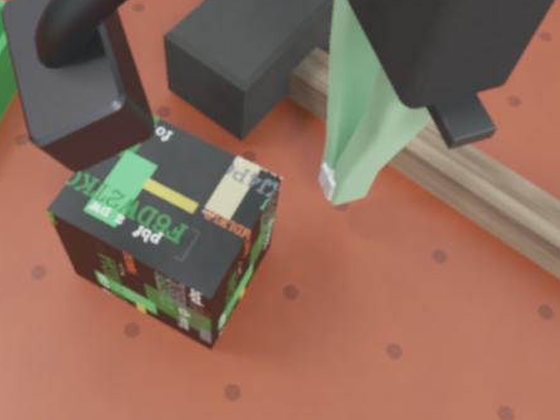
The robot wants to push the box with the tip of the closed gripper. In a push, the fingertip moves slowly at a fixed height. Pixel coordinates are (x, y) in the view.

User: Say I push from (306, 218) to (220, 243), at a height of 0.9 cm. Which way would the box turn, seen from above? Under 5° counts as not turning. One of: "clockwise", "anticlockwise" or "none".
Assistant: clockwise
